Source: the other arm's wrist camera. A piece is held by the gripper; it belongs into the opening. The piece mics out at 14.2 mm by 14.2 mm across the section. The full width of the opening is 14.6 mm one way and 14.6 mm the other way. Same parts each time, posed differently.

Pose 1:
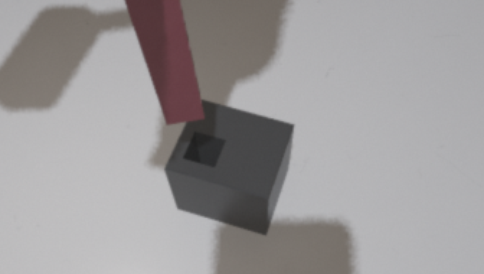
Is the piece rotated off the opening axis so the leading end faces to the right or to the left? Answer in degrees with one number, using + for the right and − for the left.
2
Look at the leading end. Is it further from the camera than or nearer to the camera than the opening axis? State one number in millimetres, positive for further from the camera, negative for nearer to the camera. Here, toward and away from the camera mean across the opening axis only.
2.1
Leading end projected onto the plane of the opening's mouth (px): (191, 147)
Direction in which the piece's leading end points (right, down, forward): [0.01, 0.44, 0.90]
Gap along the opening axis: 28.3 mm

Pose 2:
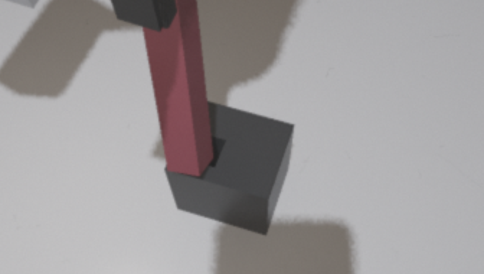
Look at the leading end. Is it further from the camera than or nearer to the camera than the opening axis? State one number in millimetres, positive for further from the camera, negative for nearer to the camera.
-8.7
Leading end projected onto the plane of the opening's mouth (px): (191, 169)
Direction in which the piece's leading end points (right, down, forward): [0.02, 0.79, 0.61]
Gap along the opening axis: 4.3 mm

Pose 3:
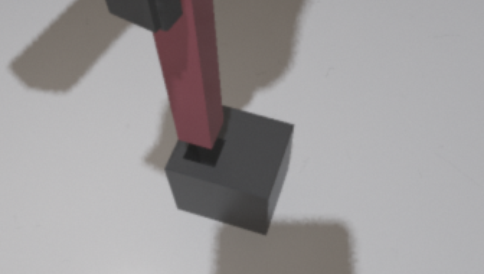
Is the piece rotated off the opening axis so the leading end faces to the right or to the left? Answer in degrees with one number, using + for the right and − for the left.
0
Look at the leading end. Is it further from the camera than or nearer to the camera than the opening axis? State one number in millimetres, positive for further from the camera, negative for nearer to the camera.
0.1
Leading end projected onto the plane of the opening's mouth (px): (204, 149)
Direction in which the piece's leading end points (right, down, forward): [-0.03, 0.45, 0.89]
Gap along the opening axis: 14.2 mm

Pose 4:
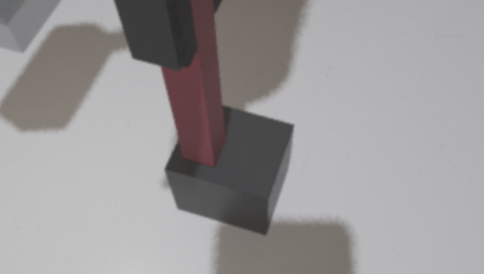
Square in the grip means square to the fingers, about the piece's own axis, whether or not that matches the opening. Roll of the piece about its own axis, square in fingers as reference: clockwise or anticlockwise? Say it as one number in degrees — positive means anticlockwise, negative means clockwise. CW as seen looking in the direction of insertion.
0
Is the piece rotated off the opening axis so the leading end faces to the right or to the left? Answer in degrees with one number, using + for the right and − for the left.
0
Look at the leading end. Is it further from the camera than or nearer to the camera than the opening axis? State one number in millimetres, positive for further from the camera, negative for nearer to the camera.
0.0
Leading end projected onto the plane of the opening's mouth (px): (204, 149)
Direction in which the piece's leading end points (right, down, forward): [-0.03, 0.44, 0.90]
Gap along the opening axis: 0.1 mm

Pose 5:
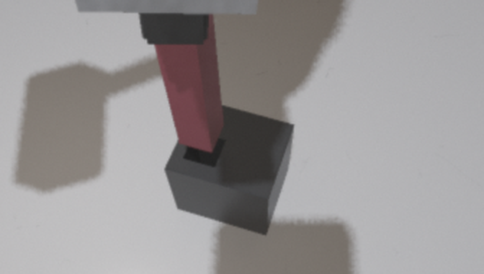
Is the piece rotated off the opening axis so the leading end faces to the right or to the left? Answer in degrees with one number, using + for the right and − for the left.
0
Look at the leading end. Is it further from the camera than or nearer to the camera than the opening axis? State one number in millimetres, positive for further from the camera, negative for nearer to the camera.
0.0
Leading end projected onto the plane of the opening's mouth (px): (204, 149)
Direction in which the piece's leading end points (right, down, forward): [-0.03, 0.44, 0.90]
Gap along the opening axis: 11.8 mm

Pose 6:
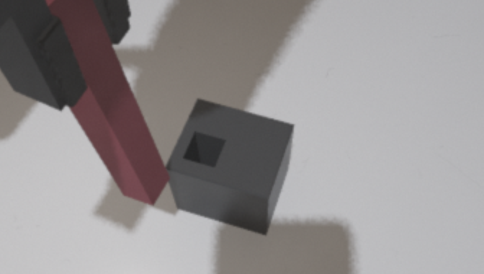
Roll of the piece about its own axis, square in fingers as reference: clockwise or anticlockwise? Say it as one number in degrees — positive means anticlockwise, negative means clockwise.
0
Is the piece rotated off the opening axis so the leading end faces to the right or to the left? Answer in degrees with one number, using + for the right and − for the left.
4
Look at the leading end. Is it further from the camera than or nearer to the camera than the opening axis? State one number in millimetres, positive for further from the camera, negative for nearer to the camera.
-11.5
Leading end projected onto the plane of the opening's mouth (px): (147, 188)
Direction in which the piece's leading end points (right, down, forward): [0.07, 0.51, 0.86]
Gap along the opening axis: 1.4 mm

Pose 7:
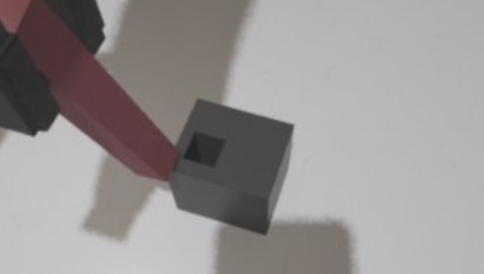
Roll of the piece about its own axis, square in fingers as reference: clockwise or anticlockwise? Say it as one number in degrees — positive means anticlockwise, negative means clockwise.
-1
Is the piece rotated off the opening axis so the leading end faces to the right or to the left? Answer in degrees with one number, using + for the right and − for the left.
14
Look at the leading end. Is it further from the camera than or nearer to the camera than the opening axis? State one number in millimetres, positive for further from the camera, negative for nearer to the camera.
-4.8
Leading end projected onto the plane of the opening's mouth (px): (159, 169)
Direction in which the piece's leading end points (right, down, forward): [0.18, 0.30, 0.94]
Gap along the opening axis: 5.4 mm

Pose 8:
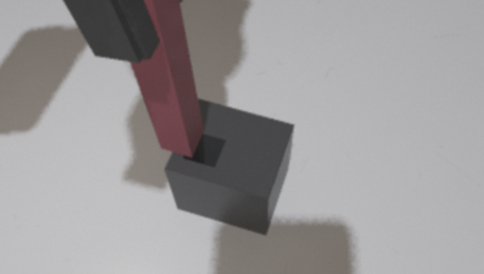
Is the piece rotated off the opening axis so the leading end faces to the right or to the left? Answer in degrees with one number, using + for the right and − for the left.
1
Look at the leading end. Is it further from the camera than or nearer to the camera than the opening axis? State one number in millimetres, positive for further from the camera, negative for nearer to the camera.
6.0
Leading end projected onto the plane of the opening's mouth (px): (183, 141)
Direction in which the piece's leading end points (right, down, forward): [-0.02, 0.40, 0.91]
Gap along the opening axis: 1.6 mm
